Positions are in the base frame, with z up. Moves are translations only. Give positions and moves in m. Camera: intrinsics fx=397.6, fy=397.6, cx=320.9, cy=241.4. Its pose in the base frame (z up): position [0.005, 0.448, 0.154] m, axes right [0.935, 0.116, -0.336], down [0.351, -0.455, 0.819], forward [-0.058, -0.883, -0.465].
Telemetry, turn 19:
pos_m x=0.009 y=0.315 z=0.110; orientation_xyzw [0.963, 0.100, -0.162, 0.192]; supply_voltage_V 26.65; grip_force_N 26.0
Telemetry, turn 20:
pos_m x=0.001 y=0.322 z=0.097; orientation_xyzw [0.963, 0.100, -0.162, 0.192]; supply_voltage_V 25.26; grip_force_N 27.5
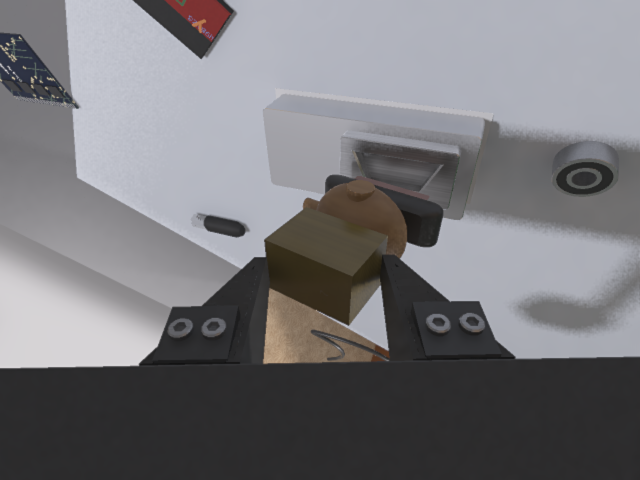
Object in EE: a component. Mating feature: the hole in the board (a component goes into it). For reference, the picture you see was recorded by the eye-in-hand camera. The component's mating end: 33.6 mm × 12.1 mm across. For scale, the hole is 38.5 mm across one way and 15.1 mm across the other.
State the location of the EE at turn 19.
x=0.009 y=0.315 z=0.110

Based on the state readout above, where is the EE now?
x=0.001 y=0.322 z=0.097

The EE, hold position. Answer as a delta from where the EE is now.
x=0.000 y=0.000 z=0.000
